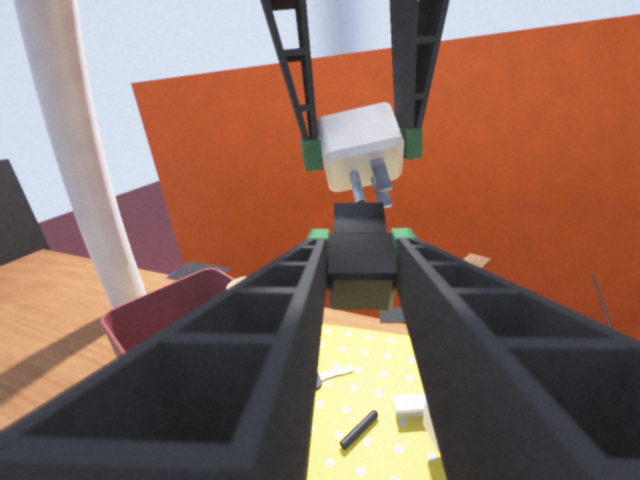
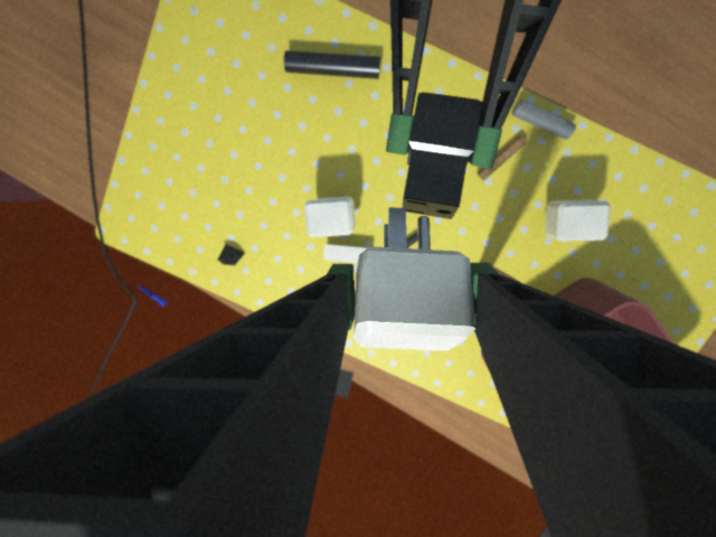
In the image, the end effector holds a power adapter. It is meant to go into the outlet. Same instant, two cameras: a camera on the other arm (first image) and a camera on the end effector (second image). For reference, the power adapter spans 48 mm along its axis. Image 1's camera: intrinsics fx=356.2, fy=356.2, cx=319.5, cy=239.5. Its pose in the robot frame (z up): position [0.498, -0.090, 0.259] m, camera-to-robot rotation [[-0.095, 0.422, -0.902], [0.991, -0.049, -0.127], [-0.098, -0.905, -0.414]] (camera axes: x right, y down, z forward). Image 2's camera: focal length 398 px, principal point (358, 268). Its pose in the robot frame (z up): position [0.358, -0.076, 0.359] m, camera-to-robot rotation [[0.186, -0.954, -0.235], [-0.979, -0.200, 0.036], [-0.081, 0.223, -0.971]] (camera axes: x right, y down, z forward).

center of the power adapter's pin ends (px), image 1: (374, 201)
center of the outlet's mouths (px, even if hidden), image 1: (358, 218)
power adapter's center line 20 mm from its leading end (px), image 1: (364, 168)
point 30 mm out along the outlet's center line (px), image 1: (356, 179)
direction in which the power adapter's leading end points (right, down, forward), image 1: [0.15, 0.85, -0.51]
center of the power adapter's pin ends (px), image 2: (407, 217)
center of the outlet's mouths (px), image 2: (428, 209)
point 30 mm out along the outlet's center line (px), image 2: (415, 284)
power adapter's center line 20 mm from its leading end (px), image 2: (408, 266)
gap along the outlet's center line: 6 mm
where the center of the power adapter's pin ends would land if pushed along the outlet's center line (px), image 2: (410, 202)
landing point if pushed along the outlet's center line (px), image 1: (375, 209)
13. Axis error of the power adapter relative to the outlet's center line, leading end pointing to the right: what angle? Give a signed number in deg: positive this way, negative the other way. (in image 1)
9
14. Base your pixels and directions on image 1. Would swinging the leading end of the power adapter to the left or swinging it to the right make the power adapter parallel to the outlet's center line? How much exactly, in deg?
left, 9°
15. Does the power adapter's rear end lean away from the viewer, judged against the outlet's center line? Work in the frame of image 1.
no
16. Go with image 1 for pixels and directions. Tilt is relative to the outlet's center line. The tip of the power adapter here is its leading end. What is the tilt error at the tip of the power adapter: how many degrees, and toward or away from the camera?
15° away from the camera
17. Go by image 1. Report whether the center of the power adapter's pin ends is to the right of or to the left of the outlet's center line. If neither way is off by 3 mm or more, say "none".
right
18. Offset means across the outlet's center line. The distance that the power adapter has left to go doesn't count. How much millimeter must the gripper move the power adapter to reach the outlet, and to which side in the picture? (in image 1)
8 mm to the left
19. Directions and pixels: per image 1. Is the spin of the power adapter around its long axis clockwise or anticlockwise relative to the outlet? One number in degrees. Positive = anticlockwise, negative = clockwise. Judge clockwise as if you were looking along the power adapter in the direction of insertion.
-7
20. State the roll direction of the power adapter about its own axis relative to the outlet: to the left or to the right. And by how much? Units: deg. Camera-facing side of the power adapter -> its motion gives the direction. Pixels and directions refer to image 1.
left, 7°
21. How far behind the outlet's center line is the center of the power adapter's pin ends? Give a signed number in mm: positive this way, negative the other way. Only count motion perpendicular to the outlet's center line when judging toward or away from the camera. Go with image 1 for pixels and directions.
-4
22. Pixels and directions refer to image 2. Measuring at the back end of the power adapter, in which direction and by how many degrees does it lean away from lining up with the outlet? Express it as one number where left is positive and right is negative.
-10°
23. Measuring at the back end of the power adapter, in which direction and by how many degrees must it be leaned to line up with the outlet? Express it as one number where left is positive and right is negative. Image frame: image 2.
+10°
